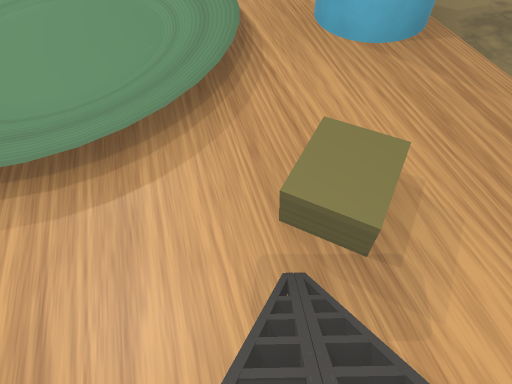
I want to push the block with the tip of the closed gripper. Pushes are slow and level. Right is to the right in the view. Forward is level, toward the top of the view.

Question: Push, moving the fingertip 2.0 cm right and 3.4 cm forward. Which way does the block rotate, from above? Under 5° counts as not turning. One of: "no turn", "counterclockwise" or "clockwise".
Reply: no turn

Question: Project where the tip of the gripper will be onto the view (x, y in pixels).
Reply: (333, 203)

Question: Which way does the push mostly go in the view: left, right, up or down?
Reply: up

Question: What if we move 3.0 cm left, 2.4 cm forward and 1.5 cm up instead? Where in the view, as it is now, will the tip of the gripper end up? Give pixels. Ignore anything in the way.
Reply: (213, 206)

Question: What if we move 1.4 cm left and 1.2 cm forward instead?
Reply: (256, 249)
